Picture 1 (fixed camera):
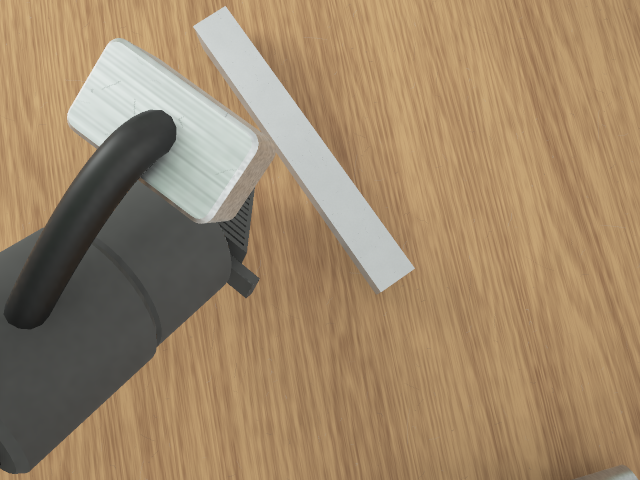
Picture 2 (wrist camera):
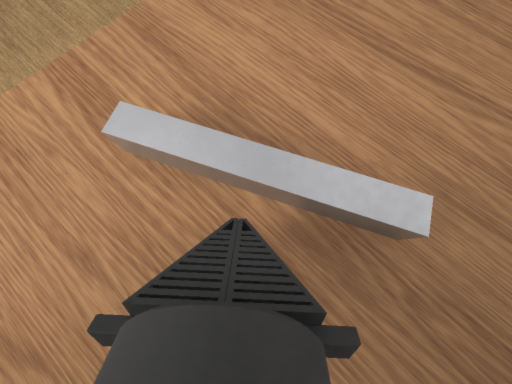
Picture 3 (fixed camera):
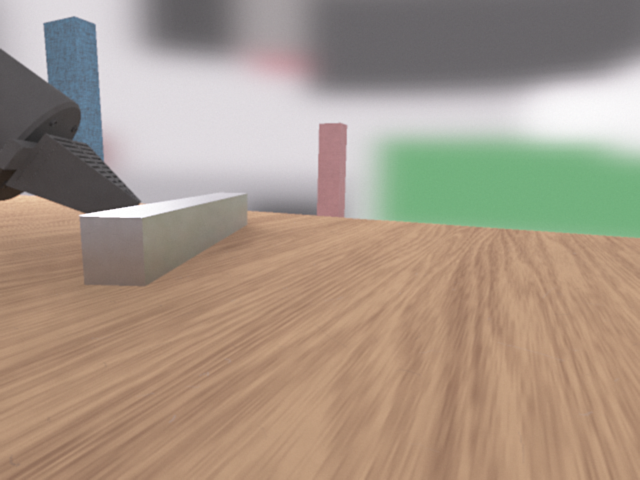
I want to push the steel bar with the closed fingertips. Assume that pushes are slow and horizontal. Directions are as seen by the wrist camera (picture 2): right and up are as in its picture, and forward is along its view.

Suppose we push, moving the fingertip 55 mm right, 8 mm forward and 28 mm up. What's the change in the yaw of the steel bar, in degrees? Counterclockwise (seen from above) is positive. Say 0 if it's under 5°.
13
